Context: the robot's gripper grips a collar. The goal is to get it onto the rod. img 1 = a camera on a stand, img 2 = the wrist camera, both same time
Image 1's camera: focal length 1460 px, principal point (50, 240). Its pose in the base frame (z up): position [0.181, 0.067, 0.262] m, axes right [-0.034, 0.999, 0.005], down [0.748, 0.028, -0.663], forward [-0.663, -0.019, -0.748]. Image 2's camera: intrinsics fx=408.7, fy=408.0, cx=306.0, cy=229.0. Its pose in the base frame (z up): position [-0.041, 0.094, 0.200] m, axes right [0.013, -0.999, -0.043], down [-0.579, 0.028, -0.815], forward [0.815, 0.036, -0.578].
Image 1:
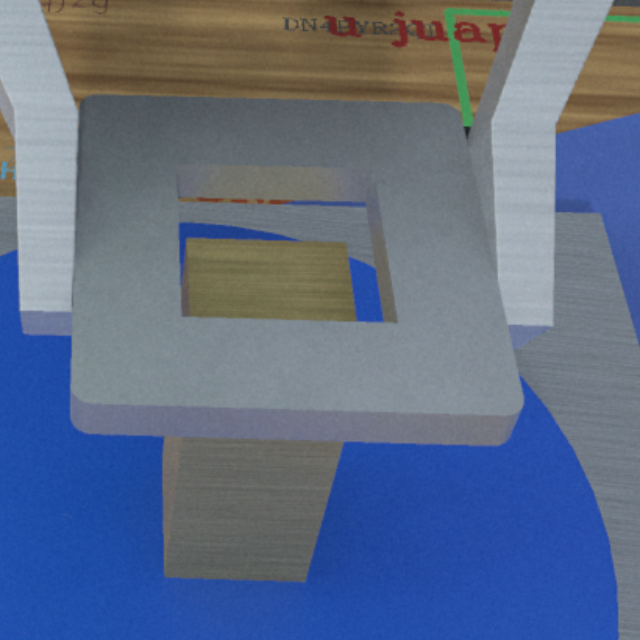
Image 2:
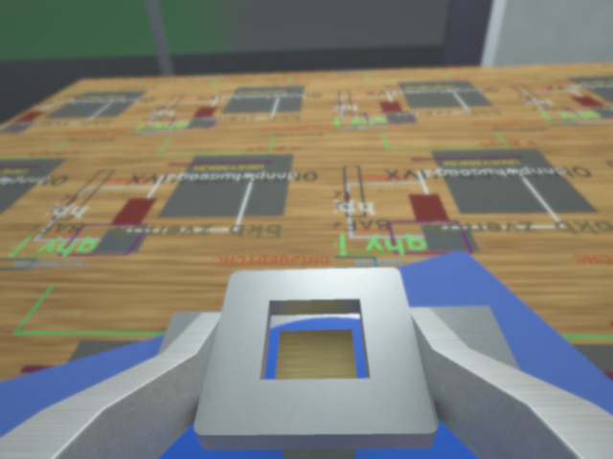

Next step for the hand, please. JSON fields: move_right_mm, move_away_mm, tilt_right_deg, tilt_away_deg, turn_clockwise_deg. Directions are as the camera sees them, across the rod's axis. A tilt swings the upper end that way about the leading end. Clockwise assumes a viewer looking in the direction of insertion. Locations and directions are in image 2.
{"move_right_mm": 0.0, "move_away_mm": 0.9, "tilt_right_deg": 0, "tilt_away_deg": 0, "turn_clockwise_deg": 0}
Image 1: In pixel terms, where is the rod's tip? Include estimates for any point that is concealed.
(271, 301)
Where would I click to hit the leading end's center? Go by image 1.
(275, 272)
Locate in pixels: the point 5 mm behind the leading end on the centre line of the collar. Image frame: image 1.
(280, 250)
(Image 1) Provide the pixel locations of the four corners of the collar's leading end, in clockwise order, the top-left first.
(78, 127), (448, 136), (514, 447), (69, 434)
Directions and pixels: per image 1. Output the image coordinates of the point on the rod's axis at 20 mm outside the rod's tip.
(288, 212)
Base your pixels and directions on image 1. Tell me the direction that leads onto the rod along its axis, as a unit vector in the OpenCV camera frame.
[0.00, 0.66, 0.75]
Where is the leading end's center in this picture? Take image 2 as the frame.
(315, 351)
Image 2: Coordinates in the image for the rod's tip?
(315, 360)
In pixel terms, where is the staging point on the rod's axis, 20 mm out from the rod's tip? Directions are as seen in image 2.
(313, 316)
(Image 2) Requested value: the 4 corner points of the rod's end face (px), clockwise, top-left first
(279, 330), (352, 329), (358, 395), (273, 396)
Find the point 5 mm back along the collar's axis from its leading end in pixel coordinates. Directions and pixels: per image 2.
(314, 340)
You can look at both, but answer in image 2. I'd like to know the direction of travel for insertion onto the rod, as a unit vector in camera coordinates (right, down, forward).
[0.04, 0.82, 0.58]
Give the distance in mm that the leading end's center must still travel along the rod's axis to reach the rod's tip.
5.7 mm
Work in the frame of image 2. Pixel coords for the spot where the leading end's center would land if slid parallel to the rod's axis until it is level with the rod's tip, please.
(315, 362)
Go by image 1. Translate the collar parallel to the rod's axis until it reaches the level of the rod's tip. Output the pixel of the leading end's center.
(271, 297)
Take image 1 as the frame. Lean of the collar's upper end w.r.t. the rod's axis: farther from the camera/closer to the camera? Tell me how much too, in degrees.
farther, 0.1 degrees
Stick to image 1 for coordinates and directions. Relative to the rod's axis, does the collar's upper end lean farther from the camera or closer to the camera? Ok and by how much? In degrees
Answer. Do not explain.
farther, 0.1 degrees
